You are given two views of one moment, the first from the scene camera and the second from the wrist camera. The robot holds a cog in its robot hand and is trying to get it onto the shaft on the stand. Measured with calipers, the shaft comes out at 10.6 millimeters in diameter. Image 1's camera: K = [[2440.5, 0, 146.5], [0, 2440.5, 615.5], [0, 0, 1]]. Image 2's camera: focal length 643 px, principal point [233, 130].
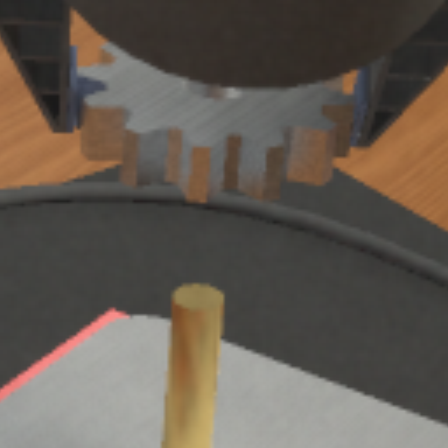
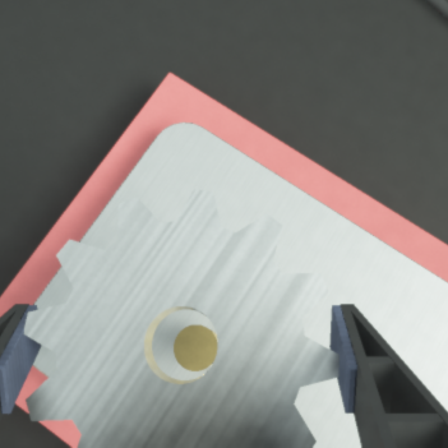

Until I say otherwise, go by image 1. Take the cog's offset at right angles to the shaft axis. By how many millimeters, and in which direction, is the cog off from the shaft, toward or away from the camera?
0.8 mm away from the camera

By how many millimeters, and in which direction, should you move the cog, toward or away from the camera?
0.8 mm toward the camera
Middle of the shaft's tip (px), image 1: [198, 297]
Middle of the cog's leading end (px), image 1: [211, 138]
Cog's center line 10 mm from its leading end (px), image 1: [215, 90]
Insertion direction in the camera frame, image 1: [-0.06, 0.79, 0.60]
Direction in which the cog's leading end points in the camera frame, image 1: [-0.06, 0.79, 0.60]
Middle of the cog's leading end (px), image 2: [185, 344]
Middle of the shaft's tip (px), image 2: [195, 347]
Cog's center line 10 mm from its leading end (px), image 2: [181, 344]
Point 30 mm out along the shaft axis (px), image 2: [187, 348]
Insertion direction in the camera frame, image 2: [0.00, 0.32, 0.95]
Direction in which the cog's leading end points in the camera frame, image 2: [0.00, 0.32, 0.95]
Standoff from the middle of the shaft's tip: 35.0 mm
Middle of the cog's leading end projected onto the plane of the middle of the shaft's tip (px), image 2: [195, 344]
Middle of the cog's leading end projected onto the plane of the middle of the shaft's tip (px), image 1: [198, 295]
